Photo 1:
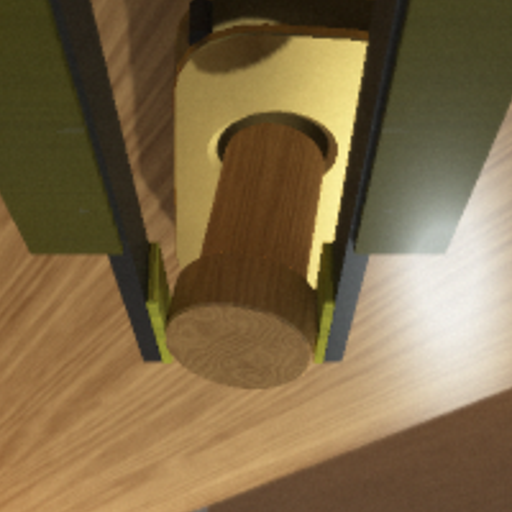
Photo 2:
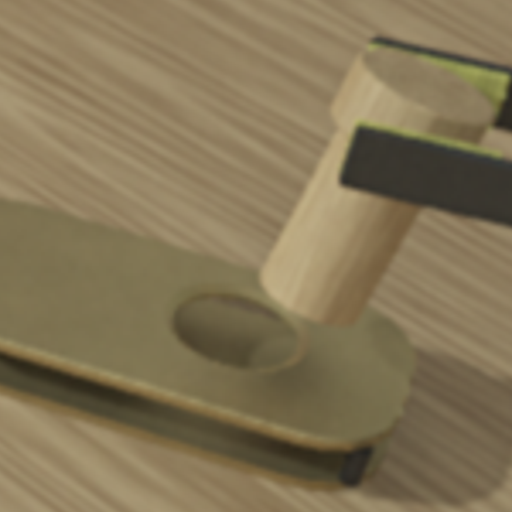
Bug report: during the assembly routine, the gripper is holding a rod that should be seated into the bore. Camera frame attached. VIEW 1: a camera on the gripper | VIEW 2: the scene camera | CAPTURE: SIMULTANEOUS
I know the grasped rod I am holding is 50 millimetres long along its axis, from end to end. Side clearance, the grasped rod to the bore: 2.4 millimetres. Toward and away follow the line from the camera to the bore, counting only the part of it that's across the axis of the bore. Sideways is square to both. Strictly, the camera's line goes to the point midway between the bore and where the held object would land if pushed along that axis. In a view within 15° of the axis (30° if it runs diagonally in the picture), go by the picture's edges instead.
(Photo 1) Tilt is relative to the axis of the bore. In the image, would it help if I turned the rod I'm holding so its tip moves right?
No
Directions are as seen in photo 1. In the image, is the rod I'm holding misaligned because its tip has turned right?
Yes
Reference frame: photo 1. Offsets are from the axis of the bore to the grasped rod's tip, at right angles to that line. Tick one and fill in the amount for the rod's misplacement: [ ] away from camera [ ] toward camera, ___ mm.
Toward camera, 12.2 mm
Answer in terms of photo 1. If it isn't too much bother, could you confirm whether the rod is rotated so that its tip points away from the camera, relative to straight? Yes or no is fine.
Yes
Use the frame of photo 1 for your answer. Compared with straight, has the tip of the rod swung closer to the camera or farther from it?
farther
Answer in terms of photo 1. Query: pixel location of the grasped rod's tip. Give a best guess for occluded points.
(274, 163)
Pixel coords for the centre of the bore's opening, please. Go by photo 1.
(272, 154)
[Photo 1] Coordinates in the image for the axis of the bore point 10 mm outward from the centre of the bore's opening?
(273, 190)
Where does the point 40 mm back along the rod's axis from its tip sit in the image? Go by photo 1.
(245, 309)
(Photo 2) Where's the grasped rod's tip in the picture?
(309, 296)
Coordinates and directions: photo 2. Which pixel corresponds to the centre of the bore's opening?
(237, 326)
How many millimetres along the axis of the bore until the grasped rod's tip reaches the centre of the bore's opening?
11.4 mm
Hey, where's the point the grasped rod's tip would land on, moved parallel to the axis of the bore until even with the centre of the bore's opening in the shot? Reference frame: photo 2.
(294, 340)
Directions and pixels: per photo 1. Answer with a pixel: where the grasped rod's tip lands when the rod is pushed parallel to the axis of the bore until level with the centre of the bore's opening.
(274, 120)
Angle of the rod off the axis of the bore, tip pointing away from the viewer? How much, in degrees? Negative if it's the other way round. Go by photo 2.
-9.6
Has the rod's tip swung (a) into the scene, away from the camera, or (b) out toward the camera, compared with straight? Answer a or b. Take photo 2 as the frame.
b
